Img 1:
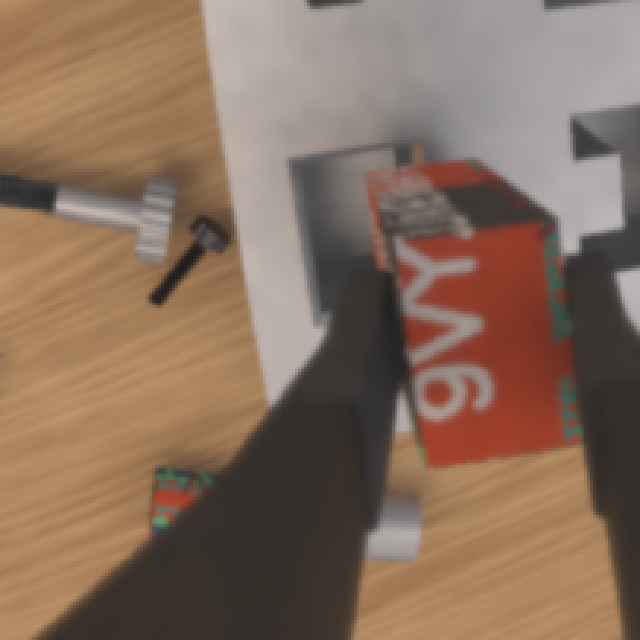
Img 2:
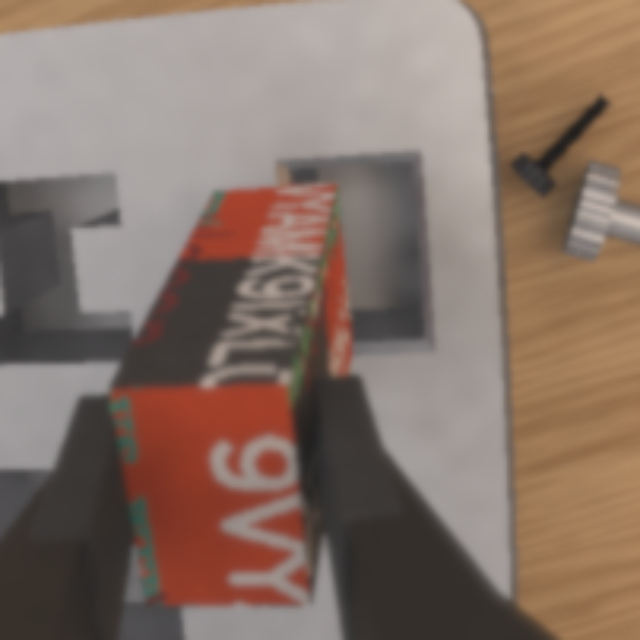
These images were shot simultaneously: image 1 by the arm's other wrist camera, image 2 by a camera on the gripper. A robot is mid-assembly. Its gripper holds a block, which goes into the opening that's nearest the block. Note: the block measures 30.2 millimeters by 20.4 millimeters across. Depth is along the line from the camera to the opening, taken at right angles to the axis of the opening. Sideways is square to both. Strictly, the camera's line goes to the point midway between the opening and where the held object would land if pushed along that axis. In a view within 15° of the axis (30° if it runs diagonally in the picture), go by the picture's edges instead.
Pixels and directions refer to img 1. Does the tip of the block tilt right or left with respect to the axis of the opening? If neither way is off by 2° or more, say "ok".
ok
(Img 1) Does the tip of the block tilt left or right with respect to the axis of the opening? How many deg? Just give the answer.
0°
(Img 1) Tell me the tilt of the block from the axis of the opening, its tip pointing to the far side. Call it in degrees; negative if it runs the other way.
11
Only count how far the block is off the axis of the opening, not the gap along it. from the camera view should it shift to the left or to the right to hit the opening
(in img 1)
to the left
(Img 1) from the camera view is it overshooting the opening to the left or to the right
to the right
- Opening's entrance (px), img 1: x=366, y=234
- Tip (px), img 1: x=430, y=244
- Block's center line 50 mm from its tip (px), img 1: x=466, y=305
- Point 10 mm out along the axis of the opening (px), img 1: x=374, y=252
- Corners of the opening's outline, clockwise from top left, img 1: x=298, y=166, x=412, y=148, x=430, y=299, x=322, y=318
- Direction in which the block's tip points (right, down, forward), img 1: [-0.14, -0.05, 0.99]
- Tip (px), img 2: x=284, y=272
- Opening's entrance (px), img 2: x=355, y=256
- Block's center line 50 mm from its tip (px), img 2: x=242, y=410
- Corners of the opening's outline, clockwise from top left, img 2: x=286, y=170, x=411, y=162, x=424, y=342, x=301, y=347
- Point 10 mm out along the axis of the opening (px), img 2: x=347, y=267
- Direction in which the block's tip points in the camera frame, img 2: [0.16, -0.32, 0.94]
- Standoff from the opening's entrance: 11 mm
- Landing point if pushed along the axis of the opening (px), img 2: x=296, y=260
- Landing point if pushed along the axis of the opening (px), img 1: x=419, y=225
